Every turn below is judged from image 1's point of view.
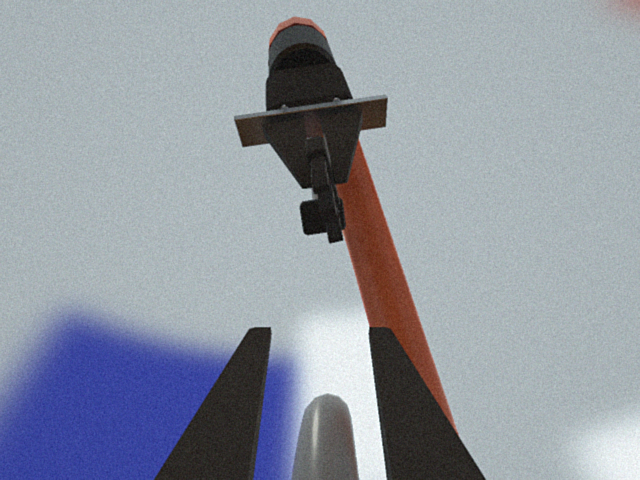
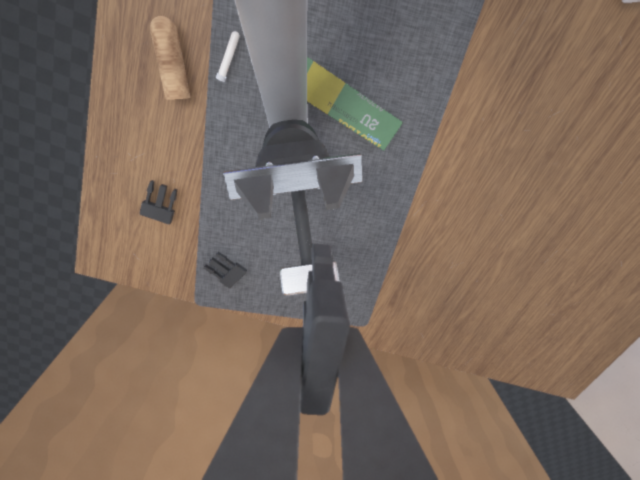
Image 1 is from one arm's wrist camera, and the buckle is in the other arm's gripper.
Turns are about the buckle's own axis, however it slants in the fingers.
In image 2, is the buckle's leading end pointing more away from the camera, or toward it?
away

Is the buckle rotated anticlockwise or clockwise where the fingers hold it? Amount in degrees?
anticlockwise, 8°

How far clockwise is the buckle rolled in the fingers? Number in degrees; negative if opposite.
-8
